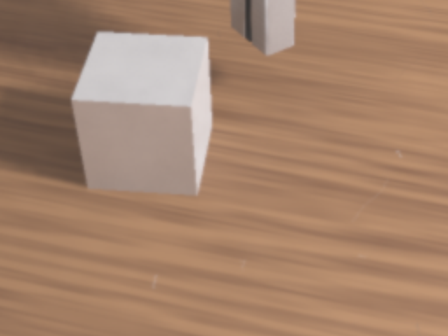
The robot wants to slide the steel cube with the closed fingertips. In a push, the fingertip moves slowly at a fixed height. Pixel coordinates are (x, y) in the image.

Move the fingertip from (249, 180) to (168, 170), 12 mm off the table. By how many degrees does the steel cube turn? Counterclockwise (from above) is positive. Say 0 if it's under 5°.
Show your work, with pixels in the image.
In the image, it goes mostly left.
The center of mass is at (147, 113). Projected to the push's height, it's at (149, 134).
The push's line passes below the center of mass.
Pushing left, below the center of mass, turns it clockwise.
Answer: -33
